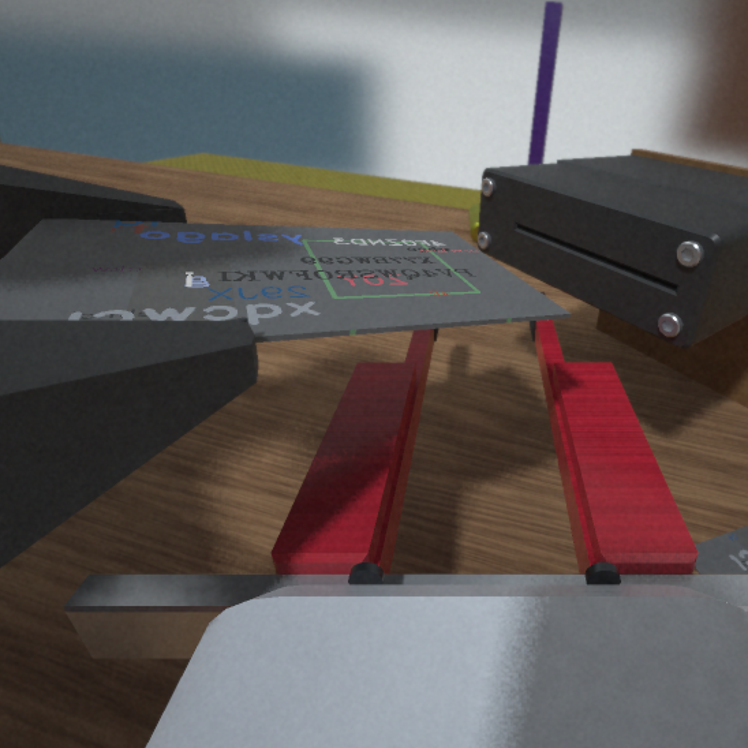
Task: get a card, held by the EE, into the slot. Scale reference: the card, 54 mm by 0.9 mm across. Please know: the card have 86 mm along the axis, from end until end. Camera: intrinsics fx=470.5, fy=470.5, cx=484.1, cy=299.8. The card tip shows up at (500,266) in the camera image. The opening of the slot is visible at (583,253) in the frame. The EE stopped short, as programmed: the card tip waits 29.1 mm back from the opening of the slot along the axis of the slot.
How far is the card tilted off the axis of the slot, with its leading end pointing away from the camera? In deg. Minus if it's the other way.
-7
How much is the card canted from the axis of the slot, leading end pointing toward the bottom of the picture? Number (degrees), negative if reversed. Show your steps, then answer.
Leading end at (500,266)
50 mm back along its center line: (266,268)
If it were straight, that would be at (281,318)
The difference has a component of 54.5 px toward the top of the picture
At about 5.71 px/mm, that's 54.5 / 5.71 = 9.5 mm
Its back end leans asin(9.5 / 50) = 11° that way, so its leading end points toward the bottom of the picture
So: 11
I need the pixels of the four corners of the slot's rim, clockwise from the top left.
(517,225), (671,285), (670,290), (517,229)
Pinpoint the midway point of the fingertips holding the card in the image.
(210,263)
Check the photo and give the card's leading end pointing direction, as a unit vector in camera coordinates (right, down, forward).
[0.87, -0.04, 0.50]
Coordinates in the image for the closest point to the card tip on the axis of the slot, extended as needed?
(503,273)
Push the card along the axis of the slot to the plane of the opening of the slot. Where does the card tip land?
(581,247)
